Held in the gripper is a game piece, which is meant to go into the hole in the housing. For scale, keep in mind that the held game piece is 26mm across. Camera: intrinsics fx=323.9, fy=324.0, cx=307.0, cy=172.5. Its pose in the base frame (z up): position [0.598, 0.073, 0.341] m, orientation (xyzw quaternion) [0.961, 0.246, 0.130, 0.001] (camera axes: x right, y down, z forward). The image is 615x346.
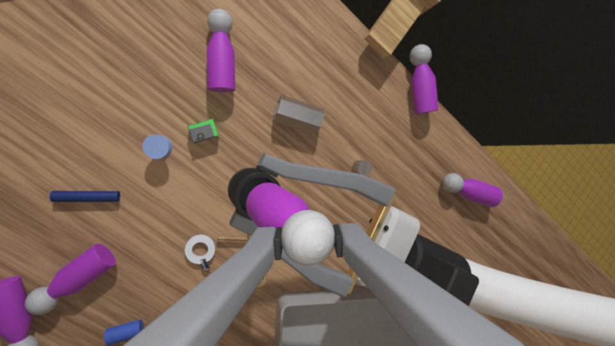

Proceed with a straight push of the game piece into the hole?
Yes. It's lined up and straight, so guide it straight in.
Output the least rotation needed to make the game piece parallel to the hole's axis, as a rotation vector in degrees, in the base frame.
[0, 0, 0]
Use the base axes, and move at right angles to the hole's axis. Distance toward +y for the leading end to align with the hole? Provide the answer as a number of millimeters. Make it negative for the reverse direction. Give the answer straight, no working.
0
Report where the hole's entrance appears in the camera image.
x=259, y=197
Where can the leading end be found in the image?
x=266, y=203
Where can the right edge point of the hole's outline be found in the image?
x=278, y=195
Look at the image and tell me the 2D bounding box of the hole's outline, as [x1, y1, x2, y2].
[239, 177, 278, 216]
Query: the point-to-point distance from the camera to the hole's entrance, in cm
21.6 cm
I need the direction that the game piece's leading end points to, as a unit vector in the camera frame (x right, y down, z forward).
[-0.39, -0.14, 0.91]
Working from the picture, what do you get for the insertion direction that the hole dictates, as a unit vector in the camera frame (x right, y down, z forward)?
[-0.39, -0.14, 0.91]
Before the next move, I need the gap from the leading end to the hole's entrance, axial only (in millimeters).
19
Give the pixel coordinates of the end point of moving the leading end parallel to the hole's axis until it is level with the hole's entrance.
x=259, y=197
